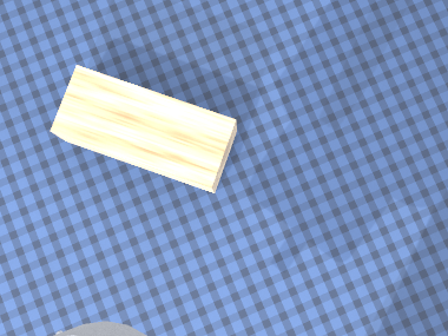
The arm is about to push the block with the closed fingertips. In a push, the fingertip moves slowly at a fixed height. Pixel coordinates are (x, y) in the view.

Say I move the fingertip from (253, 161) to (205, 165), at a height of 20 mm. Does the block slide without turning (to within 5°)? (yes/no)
no
